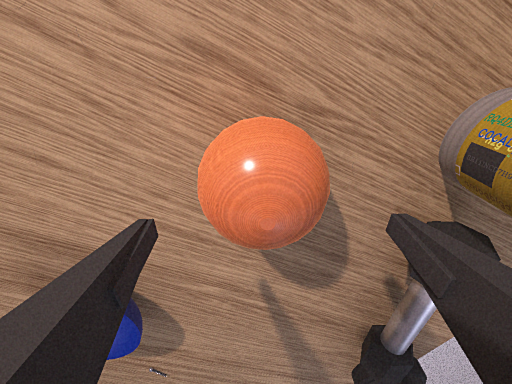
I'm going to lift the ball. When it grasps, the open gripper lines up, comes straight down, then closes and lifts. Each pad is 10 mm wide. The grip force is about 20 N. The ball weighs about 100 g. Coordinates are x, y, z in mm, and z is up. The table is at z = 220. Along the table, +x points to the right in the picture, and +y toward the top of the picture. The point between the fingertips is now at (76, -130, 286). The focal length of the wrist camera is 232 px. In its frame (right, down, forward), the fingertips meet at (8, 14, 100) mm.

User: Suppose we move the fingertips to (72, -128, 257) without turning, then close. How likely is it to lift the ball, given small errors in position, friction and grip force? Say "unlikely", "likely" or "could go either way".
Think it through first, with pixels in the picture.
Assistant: Open fingertips: (167, 189) and (353, 185)
Their height above the table: 37 mm
Way in: clear.
The fingers overlap it by 32 mm from their tips.
Width at the pads: 68 mm
Once gripped, the pads press on it about 10° from head-on.
Weight: about 100 g
Center of mass: (262, 184), 1 mm horizontally from the middle of where it's gripped
The pads can hold that.
Answer: likely
